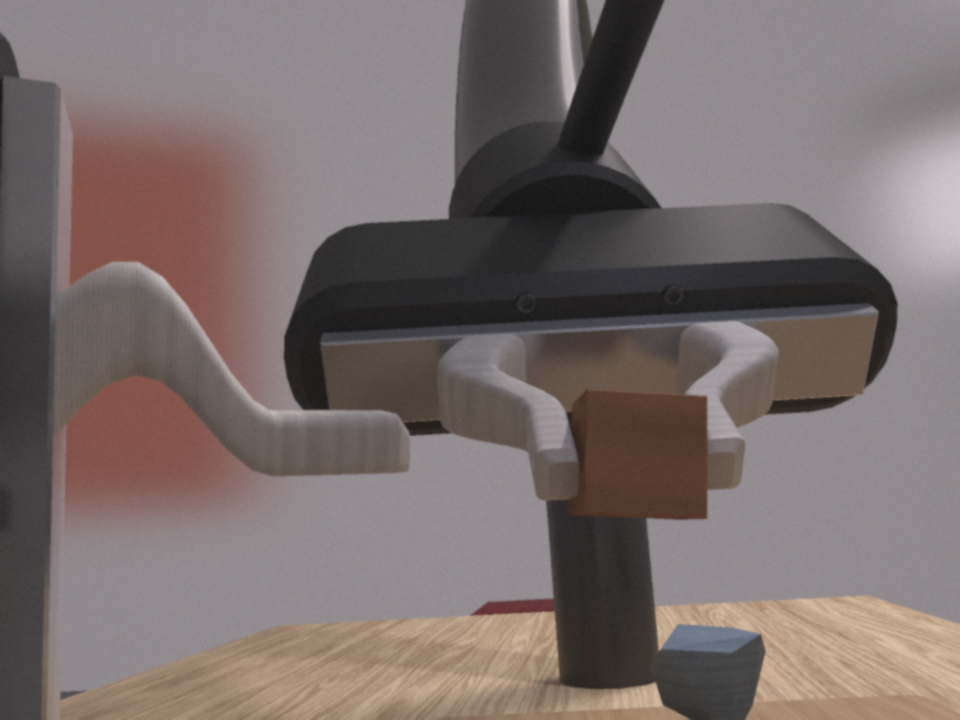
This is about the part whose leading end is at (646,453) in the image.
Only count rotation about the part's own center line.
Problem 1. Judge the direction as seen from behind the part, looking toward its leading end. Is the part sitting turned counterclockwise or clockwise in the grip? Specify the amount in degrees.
6° counterclockwise
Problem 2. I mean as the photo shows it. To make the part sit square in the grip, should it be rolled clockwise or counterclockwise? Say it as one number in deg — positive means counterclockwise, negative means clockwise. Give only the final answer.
6
